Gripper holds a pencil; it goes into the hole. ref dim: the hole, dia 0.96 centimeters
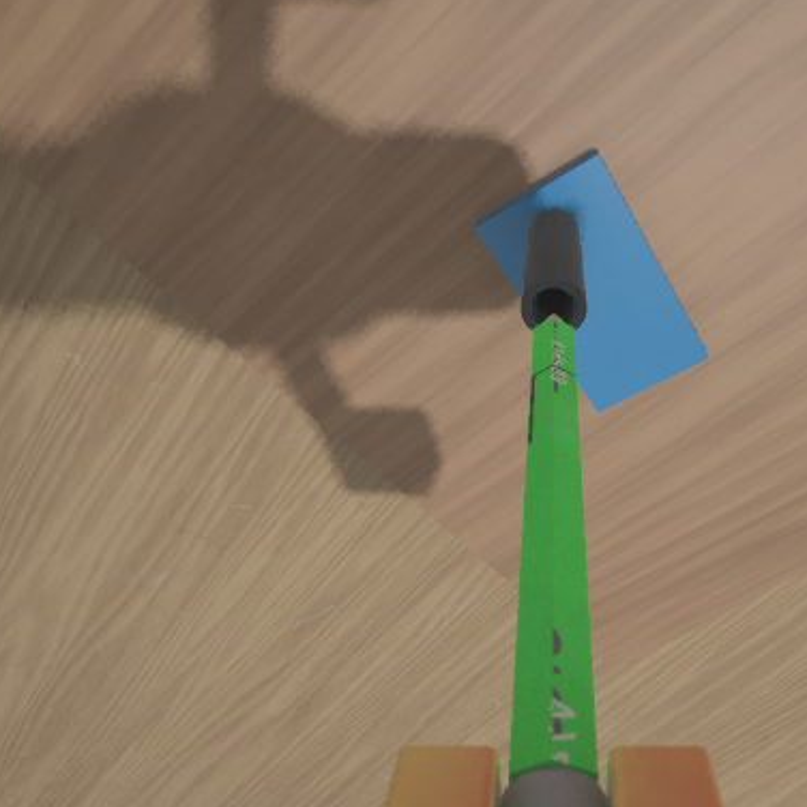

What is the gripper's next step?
It's lined up and straight, so slide it straight in.
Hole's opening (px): [553, 309]
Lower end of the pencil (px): [553, 315]
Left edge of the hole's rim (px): [531, 309]
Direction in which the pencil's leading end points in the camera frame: [0.00, -0.51, 0.86]
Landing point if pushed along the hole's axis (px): [553, 309]
